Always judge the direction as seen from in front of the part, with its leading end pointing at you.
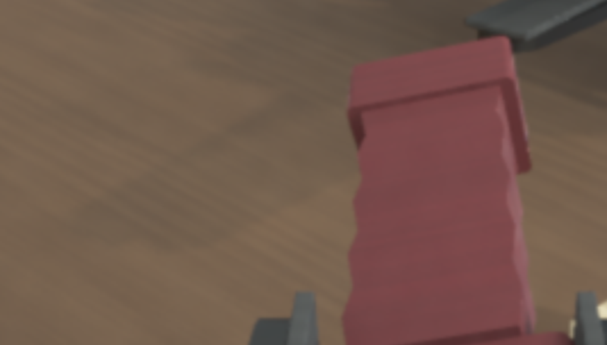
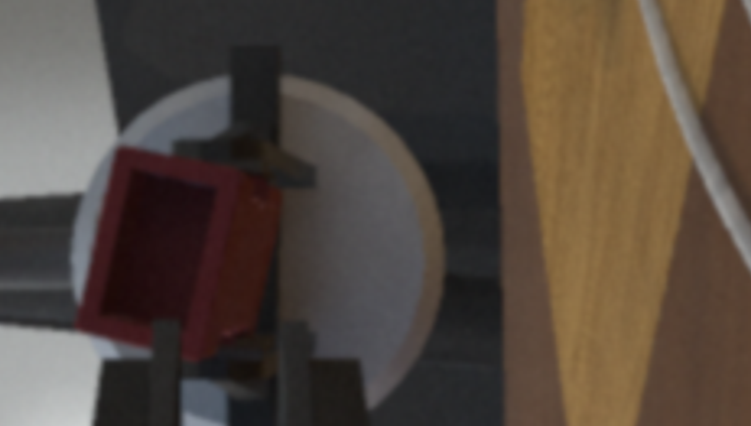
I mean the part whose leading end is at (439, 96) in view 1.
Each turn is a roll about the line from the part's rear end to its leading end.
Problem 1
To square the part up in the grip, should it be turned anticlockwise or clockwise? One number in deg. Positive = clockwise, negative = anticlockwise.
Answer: -12
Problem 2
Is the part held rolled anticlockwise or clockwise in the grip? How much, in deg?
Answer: Clockwise, 12°
